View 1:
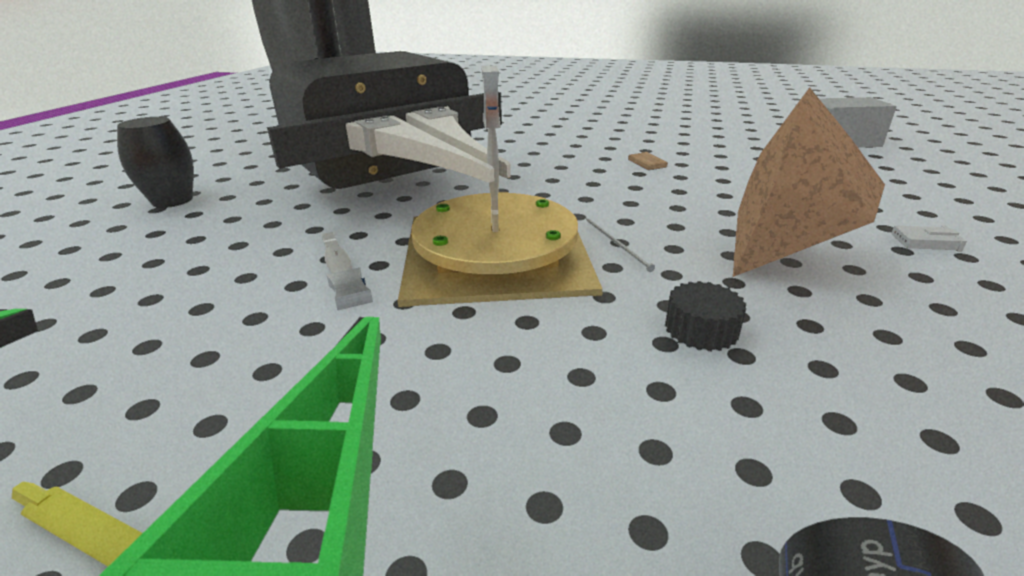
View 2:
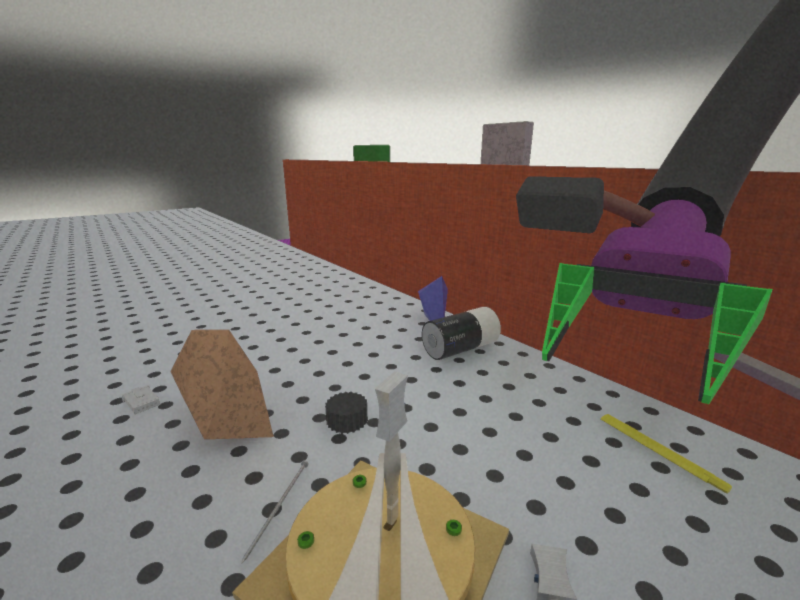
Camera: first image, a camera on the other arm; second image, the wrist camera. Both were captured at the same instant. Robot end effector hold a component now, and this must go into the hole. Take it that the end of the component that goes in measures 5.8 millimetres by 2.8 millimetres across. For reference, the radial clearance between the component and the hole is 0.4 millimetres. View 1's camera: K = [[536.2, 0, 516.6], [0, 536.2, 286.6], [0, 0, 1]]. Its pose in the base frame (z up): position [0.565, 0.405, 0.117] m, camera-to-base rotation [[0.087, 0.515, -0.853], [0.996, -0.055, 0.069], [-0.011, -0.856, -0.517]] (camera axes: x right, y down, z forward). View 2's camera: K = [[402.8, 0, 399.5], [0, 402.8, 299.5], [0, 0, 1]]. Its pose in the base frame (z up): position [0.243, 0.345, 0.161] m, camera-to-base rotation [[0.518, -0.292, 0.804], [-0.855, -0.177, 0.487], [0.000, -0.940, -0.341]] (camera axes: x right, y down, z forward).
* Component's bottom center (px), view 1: [495, 229]
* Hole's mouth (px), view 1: [495, 228]
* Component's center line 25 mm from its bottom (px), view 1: [493, 174]
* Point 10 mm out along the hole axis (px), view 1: [494, 207]
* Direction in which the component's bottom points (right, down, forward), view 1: [0.01, 0.86, 0.52]
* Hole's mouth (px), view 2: [390, 523]
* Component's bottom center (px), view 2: [392, 519]
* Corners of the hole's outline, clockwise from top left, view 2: [390, 516], [397, 520], [389, 531], [382, 527]
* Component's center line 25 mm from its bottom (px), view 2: [392, 471]
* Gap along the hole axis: 0.6 mm
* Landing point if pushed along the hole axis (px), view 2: [392, 520]
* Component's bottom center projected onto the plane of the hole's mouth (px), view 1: [495, 230]

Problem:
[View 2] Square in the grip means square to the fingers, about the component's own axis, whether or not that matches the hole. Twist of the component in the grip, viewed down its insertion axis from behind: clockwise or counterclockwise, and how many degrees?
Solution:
Clockwise 30°

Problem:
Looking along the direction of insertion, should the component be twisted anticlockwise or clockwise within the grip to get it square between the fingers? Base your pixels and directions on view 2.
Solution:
anticlockwise

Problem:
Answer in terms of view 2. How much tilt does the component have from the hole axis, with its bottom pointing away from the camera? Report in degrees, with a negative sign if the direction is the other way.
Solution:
0

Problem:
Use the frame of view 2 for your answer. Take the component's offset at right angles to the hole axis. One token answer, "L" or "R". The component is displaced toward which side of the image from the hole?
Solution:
R

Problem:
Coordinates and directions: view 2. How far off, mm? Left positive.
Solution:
-1.1 mm

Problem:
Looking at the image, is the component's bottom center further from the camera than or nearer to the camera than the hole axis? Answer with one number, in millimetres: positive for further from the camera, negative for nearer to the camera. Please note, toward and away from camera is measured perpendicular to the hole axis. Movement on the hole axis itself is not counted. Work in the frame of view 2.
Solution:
+1.9
